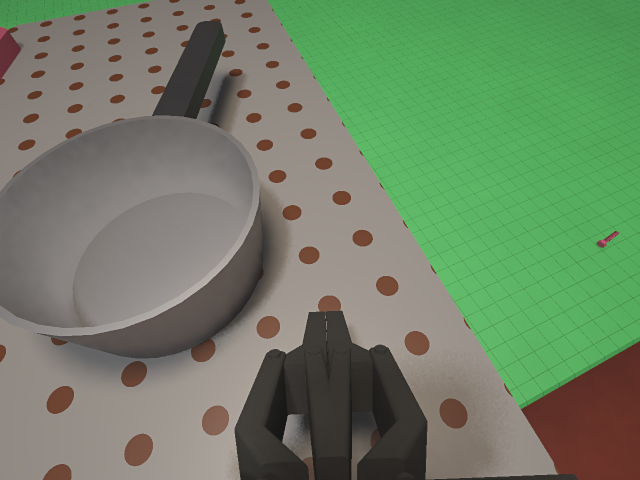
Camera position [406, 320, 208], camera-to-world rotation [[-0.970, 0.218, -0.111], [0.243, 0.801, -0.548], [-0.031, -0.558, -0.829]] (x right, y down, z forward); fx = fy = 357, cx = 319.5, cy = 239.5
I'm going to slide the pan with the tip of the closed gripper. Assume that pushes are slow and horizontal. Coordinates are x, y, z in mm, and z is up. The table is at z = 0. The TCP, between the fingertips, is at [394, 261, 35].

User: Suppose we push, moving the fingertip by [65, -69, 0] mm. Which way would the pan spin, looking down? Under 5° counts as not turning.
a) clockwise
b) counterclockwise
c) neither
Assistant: c

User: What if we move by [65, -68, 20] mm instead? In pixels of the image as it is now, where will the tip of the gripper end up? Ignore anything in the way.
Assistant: [176, 229]

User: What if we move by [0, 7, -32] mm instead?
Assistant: [330, 364]

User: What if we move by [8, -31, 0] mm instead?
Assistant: [297, 281]
